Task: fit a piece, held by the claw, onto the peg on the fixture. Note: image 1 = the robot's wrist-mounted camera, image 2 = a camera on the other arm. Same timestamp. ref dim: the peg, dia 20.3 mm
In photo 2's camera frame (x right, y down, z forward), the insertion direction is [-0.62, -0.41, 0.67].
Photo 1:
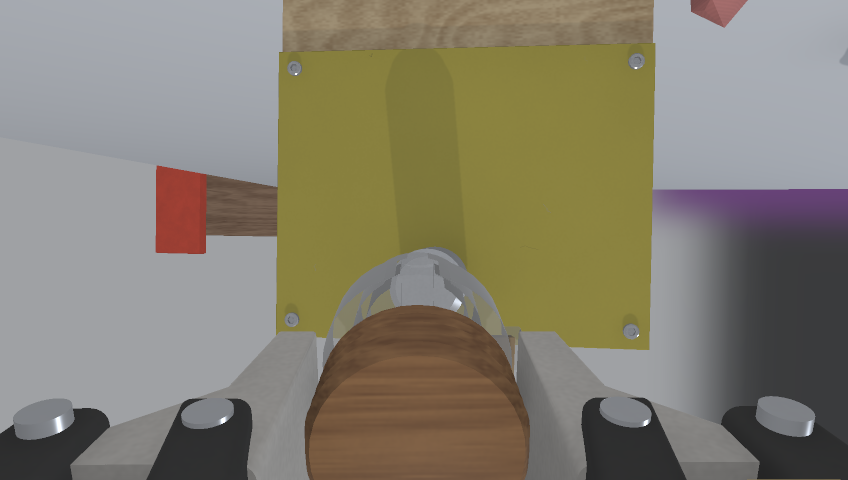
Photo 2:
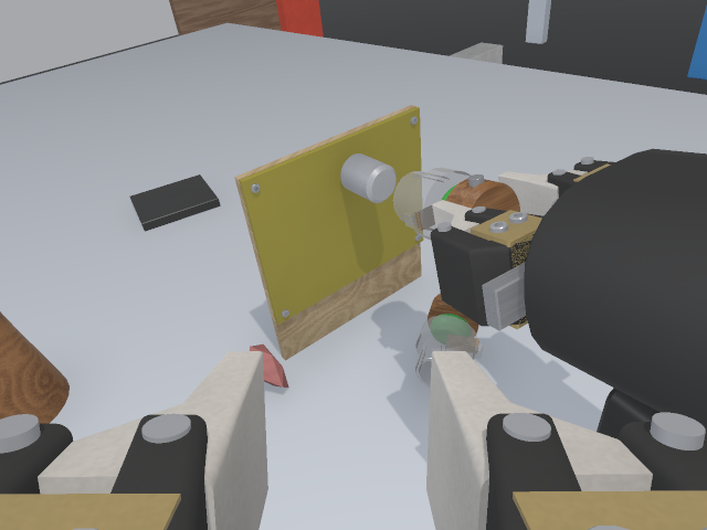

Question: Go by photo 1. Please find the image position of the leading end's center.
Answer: (417,306)
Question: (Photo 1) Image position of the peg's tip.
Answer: (426,287)
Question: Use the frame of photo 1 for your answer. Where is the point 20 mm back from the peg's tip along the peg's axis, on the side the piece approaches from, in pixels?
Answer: (416,296)
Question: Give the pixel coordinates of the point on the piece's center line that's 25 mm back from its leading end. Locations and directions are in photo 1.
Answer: (417,355)
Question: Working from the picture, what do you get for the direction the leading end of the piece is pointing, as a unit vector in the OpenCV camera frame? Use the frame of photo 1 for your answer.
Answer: [-0.01, -0.23, 0.97]
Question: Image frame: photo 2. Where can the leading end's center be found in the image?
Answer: (414,197)
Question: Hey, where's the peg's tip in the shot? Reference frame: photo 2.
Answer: (384,185)
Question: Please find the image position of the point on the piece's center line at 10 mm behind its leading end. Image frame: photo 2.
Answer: (427,200)
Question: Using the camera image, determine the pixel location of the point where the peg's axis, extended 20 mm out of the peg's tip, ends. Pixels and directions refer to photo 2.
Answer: (411,198)
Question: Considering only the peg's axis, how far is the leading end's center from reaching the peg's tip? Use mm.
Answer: 23 mm
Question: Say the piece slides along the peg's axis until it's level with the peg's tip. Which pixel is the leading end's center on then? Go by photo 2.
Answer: (382,182)
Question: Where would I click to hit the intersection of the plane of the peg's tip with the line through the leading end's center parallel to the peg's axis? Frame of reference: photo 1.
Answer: (428,294)
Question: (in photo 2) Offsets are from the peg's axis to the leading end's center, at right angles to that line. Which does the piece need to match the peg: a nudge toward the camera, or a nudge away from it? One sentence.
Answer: It needs a nudge away from the camera.
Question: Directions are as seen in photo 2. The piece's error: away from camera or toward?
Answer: Toward the camera.
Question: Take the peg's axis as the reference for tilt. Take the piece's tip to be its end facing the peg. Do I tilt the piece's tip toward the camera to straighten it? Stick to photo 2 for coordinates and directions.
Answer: Yes.
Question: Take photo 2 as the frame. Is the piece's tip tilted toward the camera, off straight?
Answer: No.
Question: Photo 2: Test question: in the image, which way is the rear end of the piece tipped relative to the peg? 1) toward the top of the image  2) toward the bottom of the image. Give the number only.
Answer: 1
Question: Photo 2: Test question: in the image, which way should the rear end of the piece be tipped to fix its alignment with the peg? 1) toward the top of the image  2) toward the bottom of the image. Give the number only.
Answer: 2
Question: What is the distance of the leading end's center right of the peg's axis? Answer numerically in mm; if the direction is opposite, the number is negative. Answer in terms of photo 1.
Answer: 1
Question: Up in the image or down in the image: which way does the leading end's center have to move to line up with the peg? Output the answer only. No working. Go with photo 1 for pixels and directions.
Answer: up
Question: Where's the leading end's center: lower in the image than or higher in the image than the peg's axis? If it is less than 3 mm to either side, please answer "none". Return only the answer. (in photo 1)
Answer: none
